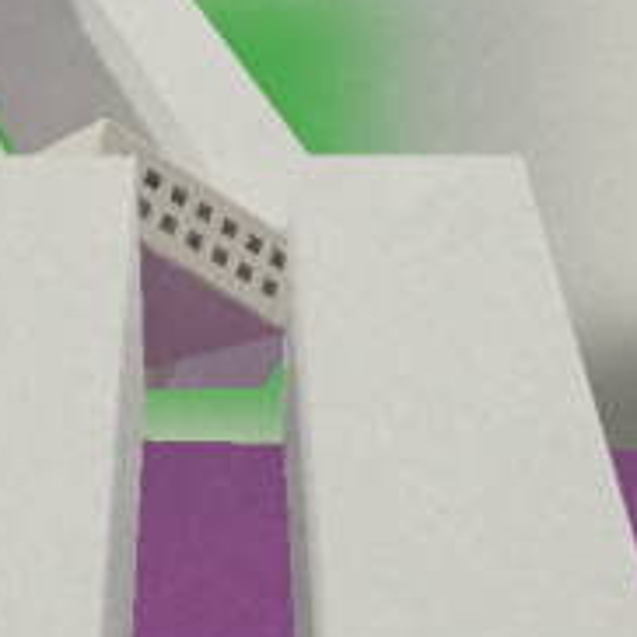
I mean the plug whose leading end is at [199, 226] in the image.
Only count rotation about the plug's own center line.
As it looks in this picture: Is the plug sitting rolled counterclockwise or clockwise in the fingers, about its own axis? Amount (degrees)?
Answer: clockwise, 28 degrees
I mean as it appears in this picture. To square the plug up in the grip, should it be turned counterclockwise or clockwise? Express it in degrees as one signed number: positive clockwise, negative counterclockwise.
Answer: -28
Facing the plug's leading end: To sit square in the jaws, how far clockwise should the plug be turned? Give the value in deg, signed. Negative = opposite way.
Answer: -28
